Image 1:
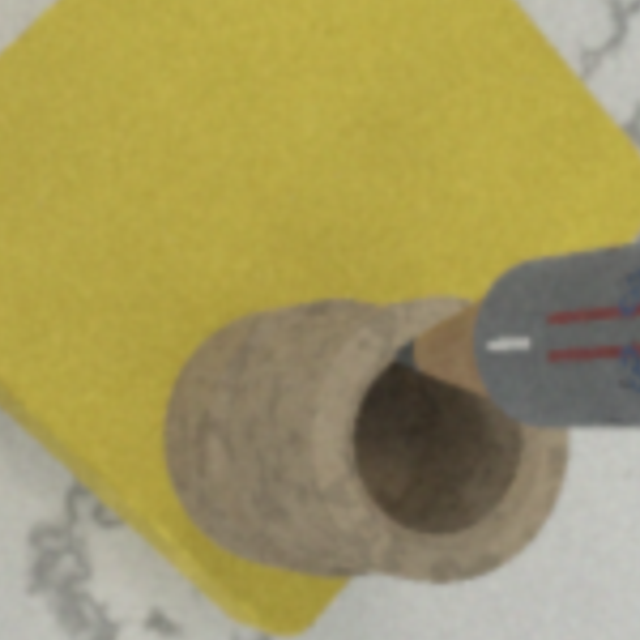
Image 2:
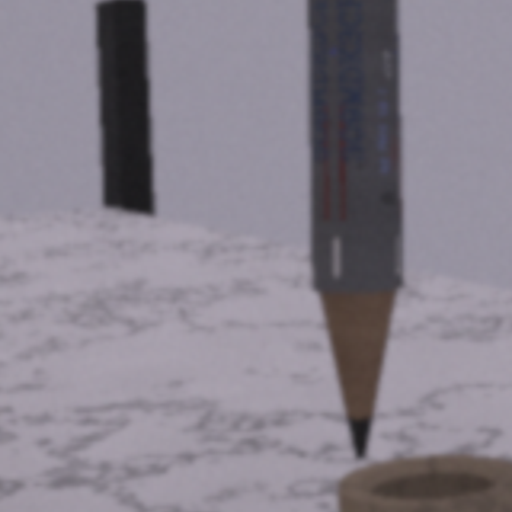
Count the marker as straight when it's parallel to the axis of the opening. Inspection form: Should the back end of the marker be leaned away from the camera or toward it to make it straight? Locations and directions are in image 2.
The back end should be leaned 3° toward the camera.
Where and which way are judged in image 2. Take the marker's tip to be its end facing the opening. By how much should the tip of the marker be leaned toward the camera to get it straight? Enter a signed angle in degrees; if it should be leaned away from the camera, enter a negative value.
-3°
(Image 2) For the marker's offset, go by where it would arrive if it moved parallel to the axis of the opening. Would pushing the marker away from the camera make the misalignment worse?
No
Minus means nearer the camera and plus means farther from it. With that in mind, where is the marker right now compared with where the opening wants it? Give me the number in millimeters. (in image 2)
-2.7 mm
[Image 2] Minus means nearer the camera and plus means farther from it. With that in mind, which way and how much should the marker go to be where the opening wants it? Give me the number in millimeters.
+2.7 mm
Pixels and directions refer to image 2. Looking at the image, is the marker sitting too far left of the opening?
Yes
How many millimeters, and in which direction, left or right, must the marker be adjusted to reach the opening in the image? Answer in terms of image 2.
12.6 mm, right
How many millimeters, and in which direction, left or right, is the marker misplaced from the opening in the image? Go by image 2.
12.6 mm, left
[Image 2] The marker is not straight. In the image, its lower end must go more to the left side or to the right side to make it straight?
right
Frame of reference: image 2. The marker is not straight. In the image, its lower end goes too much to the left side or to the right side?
left
